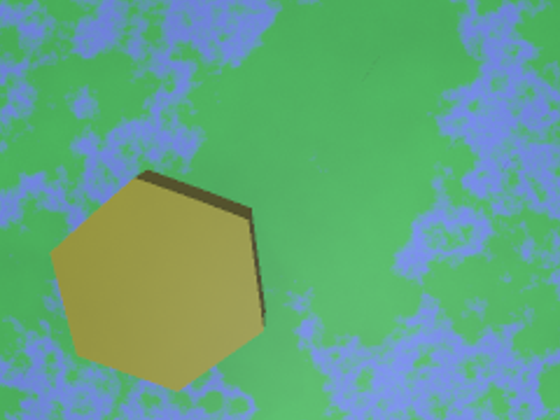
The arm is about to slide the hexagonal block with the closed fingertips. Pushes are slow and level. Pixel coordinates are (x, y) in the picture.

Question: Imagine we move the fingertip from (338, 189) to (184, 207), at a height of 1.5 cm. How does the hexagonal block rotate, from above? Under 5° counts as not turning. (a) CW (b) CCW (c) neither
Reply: b
